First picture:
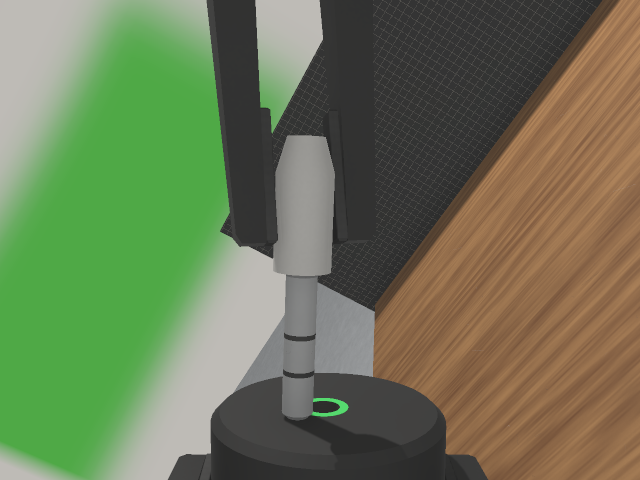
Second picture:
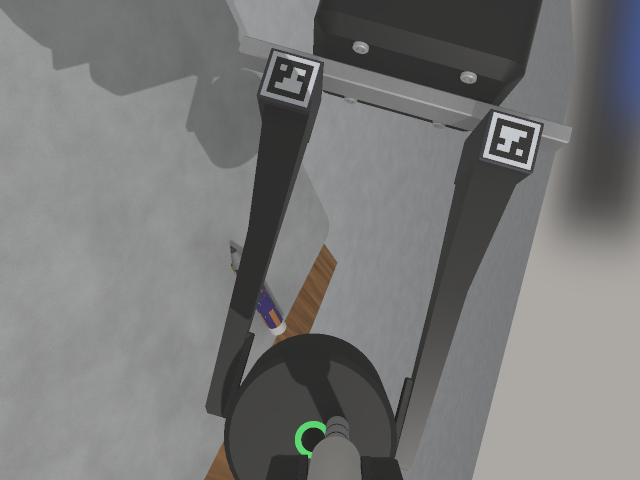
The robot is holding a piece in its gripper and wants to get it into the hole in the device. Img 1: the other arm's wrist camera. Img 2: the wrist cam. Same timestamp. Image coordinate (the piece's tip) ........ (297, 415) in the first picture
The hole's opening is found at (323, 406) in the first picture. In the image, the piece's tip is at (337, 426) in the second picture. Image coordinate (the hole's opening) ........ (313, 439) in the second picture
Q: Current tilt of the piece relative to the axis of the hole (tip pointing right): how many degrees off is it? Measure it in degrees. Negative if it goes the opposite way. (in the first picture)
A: -1.8
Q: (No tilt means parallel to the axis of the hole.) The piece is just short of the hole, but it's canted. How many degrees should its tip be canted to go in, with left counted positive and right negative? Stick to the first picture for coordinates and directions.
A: -1.8°
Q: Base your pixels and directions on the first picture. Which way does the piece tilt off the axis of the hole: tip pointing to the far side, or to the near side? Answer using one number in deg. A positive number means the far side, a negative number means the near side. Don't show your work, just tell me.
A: 0.6
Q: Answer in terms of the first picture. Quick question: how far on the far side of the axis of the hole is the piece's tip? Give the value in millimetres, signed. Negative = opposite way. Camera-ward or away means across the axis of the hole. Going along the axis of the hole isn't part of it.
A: -6
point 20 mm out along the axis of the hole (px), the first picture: (323, 314)
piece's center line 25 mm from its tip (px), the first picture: (301, 295)
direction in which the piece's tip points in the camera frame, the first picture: [-0.04, 0.99, 0.11]
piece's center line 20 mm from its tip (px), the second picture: (336, 448)
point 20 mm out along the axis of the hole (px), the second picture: (311, 464)
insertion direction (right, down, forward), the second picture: [0.02, 0.01, 1.00]
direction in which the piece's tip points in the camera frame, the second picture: [0.04, 0.03, 1.00]
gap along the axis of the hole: 0 mm
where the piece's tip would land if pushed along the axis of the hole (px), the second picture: (337, 426)
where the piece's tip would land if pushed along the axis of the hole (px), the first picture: (297, 417)
